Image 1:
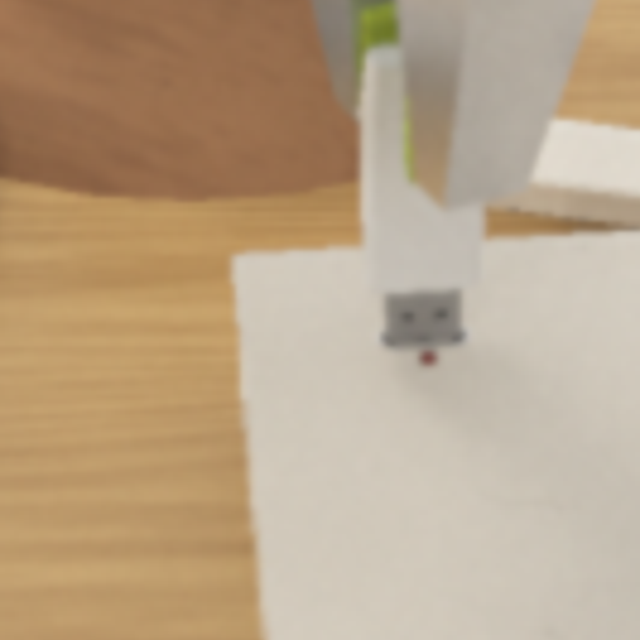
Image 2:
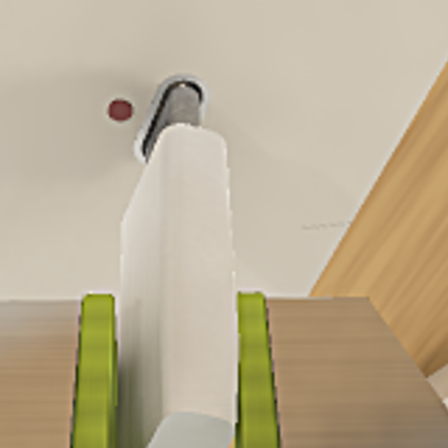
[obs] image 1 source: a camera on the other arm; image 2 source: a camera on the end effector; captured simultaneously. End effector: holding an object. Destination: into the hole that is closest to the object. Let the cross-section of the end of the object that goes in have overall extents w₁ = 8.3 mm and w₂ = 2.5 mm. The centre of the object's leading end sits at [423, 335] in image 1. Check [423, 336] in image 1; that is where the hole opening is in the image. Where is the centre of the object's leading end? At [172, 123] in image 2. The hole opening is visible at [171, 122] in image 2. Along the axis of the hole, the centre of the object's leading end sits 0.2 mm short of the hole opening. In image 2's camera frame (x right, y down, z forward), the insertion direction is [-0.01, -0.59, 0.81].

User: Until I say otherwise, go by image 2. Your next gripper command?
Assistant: It's lined up and straight, so guide it straight in.

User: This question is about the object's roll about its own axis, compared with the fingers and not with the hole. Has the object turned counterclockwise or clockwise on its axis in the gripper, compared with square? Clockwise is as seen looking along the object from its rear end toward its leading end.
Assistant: Clockwise

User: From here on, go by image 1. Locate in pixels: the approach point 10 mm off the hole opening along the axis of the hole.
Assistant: [423, 255]

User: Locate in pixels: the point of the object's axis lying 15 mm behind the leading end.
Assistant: [422, 211]

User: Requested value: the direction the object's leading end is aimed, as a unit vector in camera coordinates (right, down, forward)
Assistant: [-0.02, 0.79, 0.61]

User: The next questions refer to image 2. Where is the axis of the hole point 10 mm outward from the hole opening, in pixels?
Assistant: [172, 206]

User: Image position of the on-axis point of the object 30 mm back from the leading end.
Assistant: [175, 432]

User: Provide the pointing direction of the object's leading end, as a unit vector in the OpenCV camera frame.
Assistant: [0.00, -0.59, 0.81]

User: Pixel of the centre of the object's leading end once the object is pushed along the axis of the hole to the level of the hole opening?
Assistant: [172, 122]

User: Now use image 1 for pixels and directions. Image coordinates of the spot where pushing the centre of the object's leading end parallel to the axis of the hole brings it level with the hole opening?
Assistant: [423, 336]

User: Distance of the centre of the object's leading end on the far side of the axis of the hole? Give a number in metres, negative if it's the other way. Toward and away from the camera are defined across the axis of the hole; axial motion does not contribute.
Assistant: 0.0000
